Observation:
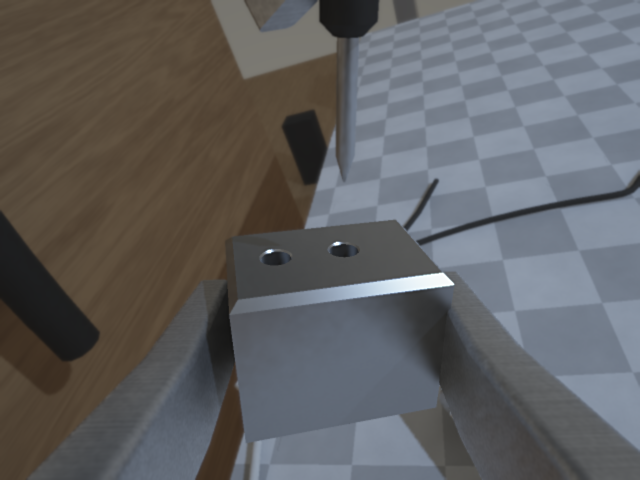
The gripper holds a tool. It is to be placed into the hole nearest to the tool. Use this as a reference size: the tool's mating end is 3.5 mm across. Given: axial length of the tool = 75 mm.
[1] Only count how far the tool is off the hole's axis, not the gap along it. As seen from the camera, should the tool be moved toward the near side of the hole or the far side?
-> far
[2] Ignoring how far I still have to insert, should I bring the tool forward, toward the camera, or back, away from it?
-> I should bring it back.
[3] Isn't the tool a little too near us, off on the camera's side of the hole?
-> Yes
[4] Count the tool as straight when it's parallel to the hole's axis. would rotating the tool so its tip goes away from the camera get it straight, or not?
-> no
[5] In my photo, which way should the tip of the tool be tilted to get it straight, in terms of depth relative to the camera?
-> Toward the camera
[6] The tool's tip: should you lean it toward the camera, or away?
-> toward
